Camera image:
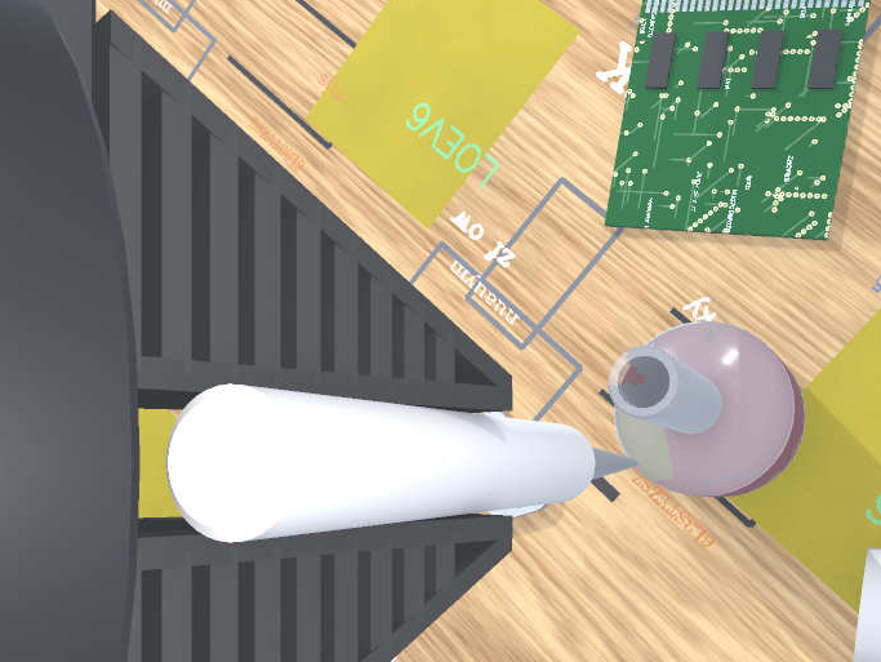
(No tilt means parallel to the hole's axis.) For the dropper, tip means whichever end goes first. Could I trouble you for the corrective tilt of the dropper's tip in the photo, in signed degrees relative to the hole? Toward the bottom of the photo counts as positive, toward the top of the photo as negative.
+2°
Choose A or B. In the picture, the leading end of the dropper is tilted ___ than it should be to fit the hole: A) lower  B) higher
B
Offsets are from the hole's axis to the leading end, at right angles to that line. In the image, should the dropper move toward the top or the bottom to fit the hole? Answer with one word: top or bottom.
top
